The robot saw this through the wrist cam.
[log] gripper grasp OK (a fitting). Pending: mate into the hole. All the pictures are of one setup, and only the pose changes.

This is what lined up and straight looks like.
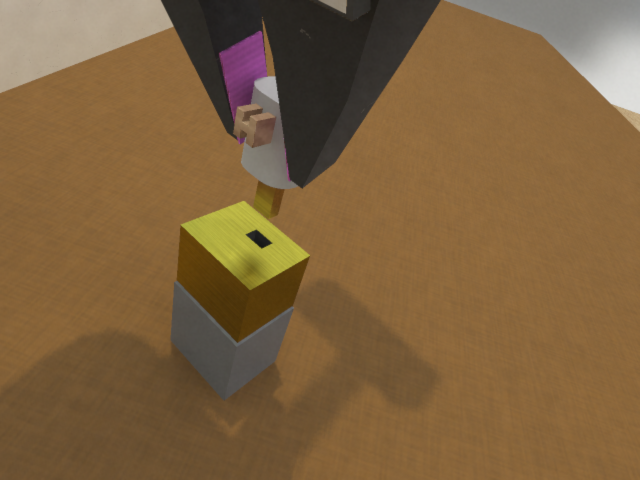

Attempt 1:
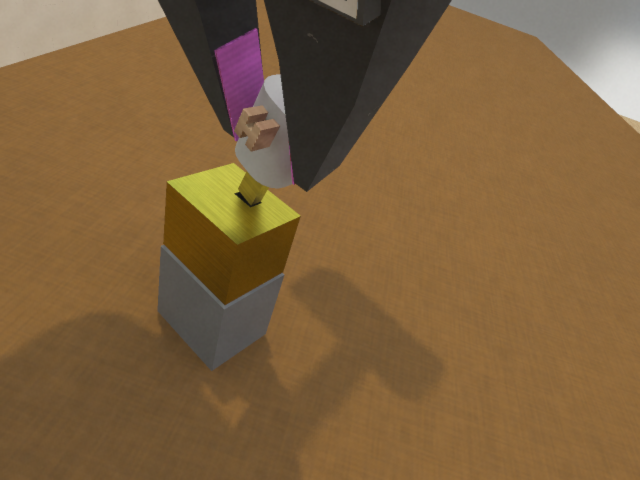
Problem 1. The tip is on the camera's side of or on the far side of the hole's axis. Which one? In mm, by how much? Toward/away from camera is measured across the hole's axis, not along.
Camera's side, 0.1 mm
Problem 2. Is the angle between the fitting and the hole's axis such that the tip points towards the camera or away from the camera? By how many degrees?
Away, 11°
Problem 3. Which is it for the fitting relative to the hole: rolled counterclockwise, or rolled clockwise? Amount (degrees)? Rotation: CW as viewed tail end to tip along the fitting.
0°
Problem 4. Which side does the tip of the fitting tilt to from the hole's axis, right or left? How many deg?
Left, 11°
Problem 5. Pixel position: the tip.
[249, 195]

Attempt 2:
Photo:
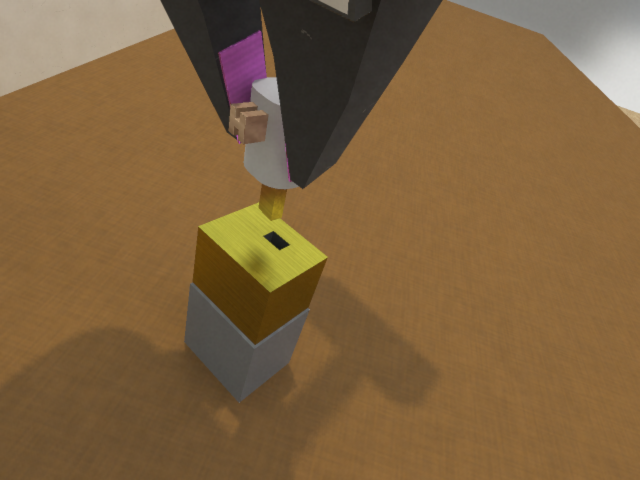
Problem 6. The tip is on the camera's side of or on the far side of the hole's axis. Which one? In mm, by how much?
0.0 mm
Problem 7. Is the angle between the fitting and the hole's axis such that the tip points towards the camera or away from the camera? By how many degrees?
Towards, 1°
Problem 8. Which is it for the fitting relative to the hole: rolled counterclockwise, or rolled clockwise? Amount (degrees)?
Clockwise, 10°
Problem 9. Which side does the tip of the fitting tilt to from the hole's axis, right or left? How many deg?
Right, 3°
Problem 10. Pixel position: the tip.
[269, 213]

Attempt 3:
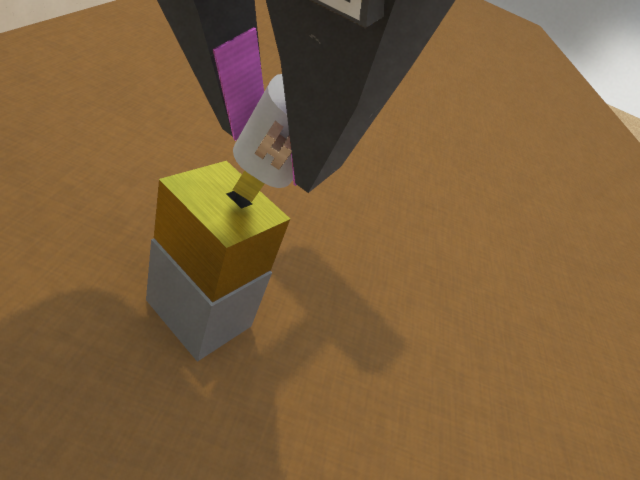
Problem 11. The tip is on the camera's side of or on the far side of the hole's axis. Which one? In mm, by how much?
Camera's side, 0.8 mm
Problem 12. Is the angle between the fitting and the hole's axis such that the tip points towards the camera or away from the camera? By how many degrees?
Away, 9°
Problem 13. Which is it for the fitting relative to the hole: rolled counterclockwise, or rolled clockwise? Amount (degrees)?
Counterclockwise, 30°
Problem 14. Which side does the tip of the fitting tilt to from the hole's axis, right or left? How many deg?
Left, 13°
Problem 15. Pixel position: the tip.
[244, 192]

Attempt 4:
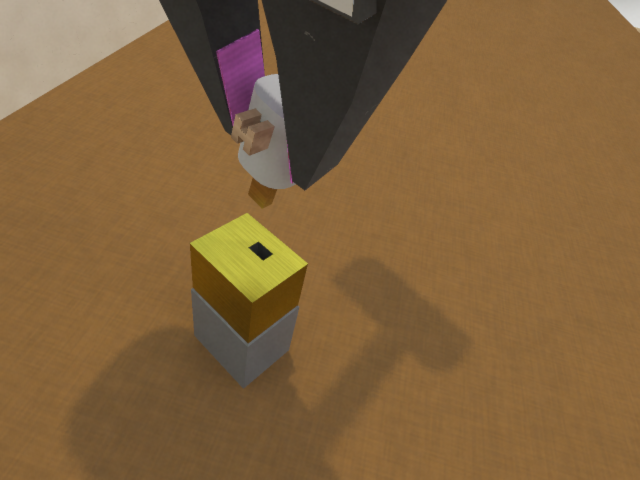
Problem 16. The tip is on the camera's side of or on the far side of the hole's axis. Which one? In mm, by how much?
Camera's side, 0.5 mm
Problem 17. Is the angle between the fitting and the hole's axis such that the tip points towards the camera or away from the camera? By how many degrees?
Away, 6°
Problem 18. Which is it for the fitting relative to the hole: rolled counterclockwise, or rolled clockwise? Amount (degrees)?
0°
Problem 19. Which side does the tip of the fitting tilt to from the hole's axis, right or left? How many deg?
Left, 9°
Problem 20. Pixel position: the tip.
[259, 199]

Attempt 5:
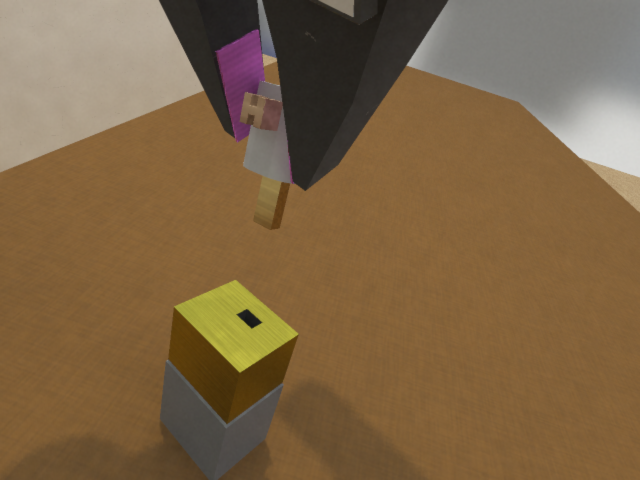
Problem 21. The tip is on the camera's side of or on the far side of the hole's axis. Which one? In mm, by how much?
Far side, 0.1 mm
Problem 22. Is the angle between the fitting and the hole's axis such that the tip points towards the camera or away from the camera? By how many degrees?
Towards, 12°
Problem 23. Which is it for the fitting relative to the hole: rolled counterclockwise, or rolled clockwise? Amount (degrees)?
Counterclockwise, 1°
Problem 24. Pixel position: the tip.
[266, 225]

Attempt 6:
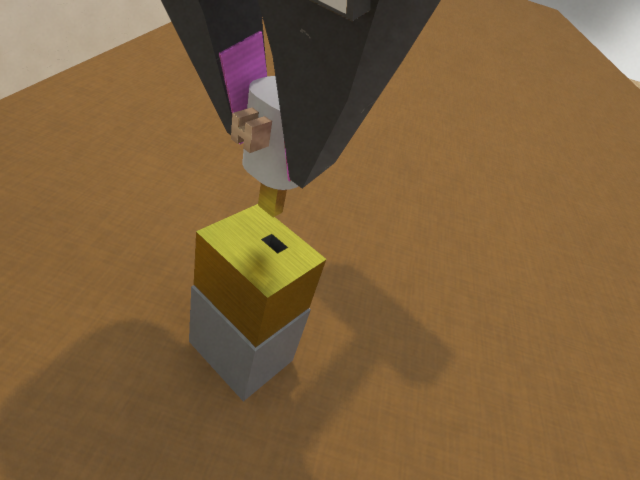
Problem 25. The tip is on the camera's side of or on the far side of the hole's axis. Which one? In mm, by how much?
Far side, 3.1 mm
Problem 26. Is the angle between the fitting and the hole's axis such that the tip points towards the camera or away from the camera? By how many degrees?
Away, 2°
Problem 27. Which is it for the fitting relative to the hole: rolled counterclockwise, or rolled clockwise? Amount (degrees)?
0°
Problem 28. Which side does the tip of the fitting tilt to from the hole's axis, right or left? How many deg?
Right, 2°
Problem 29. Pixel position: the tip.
[270, 209]

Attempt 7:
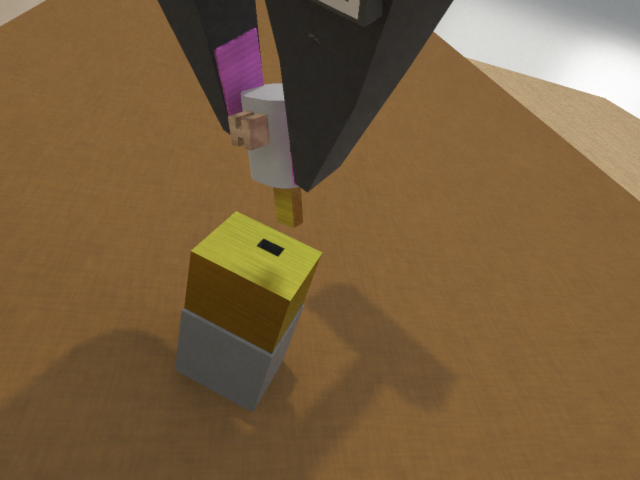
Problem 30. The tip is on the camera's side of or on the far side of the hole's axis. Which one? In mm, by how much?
Camera's side, 1.1 mm
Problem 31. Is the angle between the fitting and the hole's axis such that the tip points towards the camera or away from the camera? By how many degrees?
Towards, 5°
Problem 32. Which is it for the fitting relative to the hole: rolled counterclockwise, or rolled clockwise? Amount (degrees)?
Clockwise, 18°
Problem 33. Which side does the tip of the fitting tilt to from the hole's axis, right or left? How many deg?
Right, 18°
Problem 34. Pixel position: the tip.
[289, 222]
